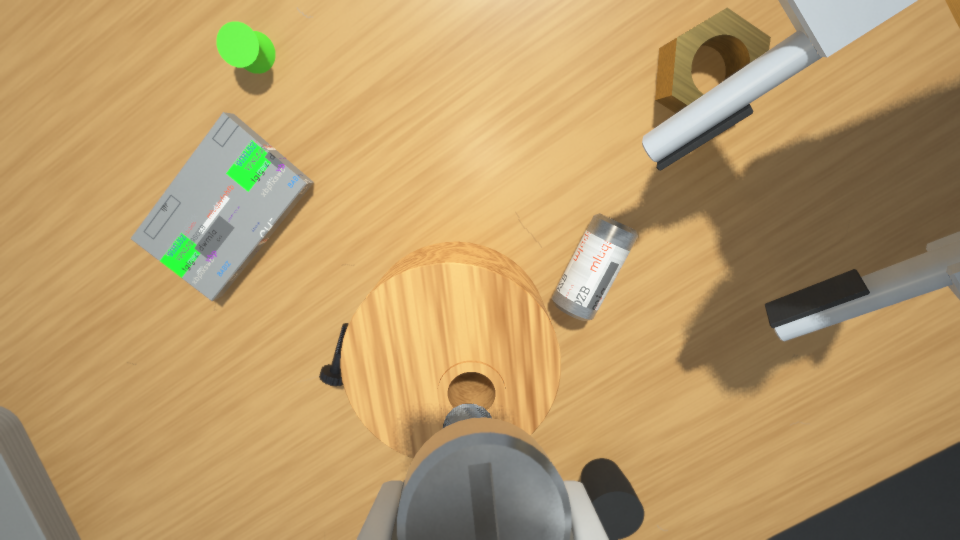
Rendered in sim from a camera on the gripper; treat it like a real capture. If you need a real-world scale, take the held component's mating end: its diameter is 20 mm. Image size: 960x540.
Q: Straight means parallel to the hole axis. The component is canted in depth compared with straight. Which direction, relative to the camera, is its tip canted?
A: Away from the camera
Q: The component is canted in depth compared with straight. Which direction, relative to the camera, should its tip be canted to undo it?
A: Toward the camera
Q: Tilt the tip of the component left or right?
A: Right
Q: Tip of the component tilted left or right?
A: Left
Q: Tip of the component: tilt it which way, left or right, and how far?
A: 4° to the right
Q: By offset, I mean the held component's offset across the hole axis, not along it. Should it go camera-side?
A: Yes.
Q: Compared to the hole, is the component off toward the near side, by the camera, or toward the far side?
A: Toward the far side, 1 mm.
